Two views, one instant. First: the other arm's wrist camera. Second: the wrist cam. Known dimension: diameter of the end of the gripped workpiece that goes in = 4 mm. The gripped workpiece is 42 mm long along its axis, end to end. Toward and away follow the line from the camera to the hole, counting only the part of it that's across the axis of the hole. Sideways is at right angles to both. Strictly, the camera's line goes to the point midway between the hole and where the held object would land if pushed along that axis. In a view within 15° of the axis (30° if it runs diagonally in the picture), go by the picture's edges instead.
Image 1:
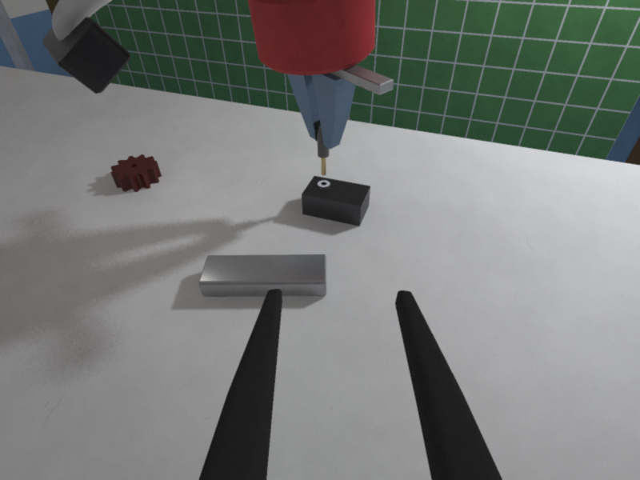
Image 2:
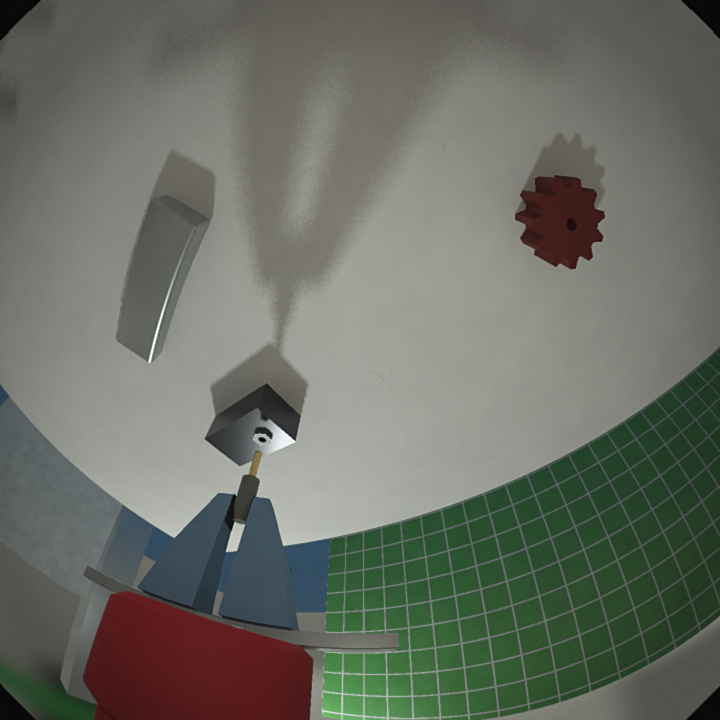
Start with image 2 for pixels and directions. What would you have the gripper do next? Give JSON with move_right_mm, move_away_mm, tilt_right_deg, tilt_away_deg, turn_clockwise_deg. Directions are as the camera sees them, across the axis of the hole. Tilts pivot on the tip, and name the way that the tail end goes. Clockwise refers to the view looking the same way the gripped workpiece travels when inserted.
{"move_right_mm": -0.2, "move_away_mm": -0.1, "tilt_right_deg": 0, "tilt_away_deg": 0, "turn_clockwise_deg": 0}
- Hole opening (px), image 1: [323, 183]
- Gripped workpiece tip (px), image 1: [323, 174]
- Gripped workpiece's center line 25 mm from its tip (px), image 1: [323, 147]
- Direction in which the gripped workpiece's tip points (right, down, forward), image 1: [0.02, 0.75, 0.66]
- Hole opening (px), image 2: [262, 439]
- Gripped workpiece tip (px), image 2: [259, 452]
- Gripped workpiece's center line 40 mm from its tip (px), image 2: [240, 518]
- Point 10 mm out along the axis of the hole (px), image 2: [258, 453]
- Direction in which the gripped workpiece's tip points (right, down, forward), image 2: [0.00, -0.56, 0.83]
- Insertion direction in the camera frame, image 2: [0.00, -0.56, 0.83]
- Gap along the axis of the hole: 8.6 mm
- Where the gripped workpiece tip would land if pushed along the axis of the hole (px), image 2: [262, 440]
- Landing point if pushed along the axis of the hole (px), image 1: [323, 183]
